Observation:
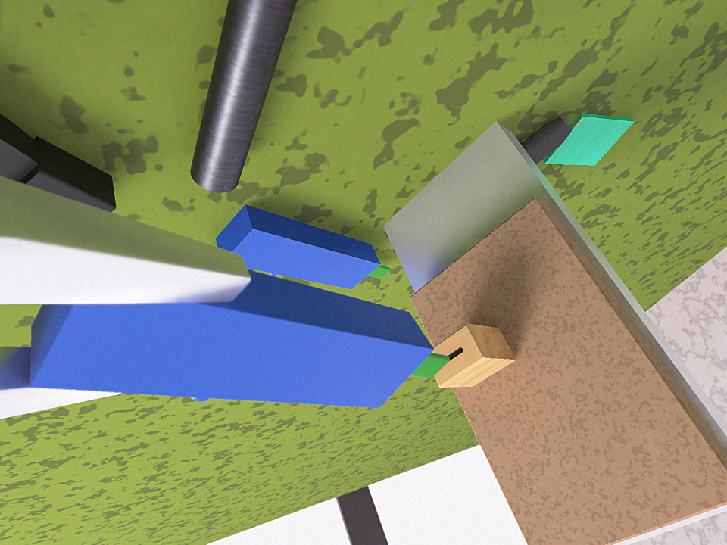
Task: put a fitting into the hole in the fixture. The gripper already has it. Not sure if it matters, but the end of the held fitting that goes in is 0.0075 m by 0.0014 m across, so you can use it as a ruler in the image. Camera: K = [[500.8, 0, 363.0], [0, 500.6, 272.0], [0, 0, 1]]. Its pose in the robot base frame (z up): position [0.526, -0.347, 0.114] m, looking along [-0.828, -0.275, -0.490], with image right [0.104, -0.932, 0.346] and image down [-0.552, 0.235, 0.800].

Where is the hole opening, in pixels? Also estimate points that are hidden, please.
[452, 355]
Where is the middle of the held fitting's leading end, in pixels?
[439, 367]
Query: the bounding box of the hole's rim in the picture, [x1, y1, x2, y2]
[441, 346, 463, 364]
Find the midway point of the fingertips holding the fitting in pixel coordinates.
[195, 327]
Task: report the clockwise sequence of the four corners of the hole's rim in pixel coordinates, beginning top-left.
[441, 359], [461, 346], [463, 351], [444, 364]
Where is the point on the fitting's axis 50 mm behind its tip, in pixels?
[262, 339]
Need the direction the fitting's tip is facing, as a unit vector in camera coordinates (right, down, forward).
[0.70, 0.22, 0.68]
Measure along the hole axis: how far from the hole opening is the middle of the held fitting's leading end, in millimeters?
22.4 mm
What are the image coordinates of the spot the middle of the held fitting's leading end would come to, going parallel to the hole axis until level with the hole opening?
[486, 368]
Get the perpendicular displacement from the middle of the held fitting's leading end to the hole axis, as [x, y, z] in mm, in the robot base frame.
[-5.9, 4.6, -8.1]
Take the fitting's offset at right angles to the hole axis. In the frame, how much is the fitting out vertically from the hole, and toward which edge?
3.1 mm, toward the bottom edge
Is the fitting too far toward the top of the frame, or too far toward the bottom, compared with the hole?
Too far toward the bottom
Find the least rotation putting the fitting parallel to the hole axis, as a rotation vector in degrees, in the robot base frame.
[4, -3, 0]
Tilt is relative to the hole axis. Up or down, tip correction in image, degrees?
Up 4°
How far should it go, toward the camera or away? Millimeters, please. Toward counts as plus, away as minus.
-10.7 mm
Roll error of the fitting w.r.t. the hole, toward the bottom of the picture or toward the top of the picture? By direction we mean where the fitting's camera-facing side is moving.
Up
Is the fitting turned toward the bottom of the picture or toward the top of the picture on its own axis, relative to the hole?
Up
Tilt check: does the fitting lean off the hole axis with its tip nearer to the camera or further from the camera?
Nearer
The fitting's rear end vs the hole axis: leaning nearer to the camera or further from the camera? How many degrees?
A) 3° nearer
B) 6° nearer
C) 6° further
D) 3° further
D
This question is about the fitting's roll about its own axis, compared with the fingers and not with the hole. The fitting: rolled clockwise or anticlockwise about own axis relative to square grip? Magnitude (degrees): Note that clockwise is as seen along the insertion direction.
Anticlockwise, 12°
